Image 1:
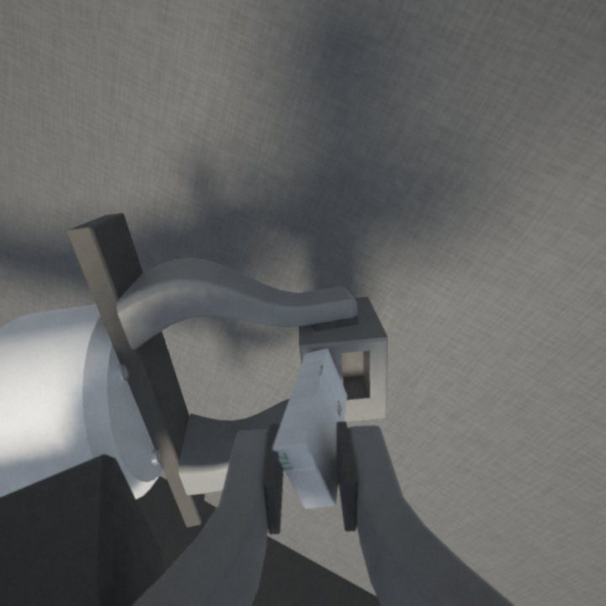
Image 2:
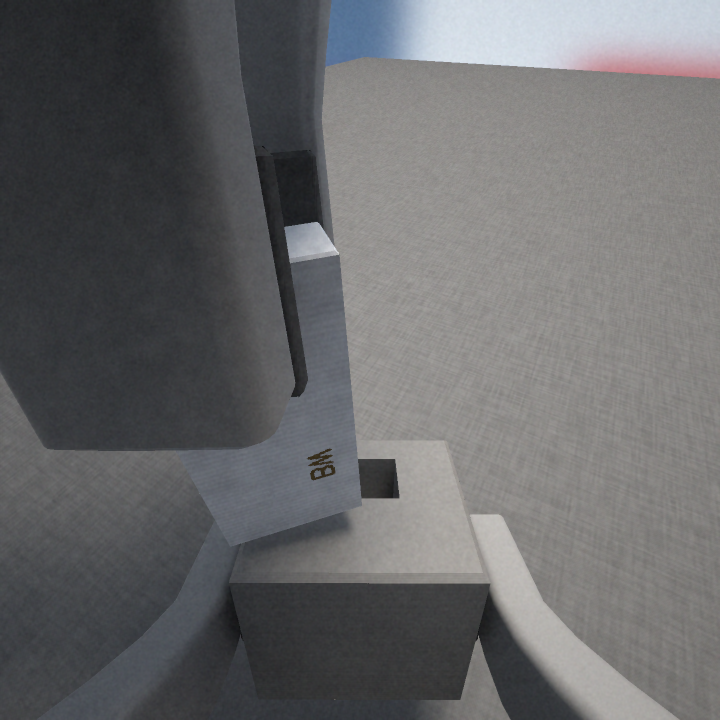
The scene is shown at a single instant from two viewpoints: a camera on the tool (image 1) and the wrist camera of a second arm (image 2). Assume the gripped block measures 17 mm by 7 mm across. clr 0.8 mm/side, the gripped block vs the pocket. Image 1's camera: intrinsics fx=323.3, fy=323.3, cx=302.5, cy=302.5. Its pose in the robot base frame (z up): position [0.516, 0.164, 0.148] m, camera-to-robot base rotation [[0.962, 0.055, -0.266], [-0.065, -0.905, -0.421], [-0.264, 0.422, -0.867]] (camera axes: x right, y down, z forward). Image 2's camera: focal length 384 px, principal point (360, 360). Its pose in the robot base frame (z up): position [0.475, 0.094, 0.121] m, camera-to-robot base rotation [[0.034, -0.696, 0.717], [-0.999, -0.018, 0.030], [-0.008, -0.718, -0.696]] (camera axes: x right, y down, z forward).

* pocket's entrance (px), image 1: (356, 376)
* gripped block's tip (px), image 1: (326, 374)
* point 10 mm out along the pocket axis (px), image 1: (362, 398)
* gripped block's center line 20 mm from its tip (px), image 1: (316, 422)
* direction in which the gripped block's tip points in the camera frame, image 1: [0.19, -0.38, 0.90]
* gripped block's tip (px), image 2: (294, 502)
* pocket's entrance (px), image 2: (340, 477)
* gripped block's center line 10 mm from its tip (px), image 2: (280, 457)
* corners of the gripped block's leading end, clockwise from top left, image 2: (228, 498), (347, 464), (362, 506), (230, 547)
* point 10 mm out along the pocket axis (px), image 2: (338, 427)
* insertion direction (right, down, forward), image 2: [0.00, 0.89, 0.46]
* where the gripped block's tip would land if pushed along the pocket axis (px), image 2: (296, 527)
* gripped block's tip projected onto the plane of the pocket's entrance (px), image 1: (325, 364)
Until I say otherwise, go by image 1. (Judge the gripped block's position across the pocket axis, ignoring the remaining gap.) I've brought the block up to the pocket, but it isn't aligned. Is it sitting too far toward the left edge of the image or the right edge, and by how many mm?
The left edge, 8.8 mm
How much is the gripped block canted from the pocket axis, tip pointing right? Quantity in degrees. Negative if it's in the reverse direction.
+11.2
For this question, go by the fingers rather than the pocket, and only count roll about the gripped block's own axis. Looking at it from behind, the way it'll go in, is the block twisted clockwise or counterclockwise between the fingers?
counterclockwise
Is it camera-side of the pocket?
Yes.
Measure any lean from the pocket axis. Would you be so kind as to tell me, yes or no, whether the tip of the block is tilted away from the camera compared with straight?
Yes
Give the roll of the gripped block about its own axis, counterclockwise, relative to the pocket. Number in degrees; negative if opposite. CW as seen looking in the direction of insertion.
+16.8
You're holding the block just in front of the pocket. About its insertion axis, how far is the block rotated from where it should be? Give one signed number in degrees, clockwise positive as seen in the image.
-16.8°
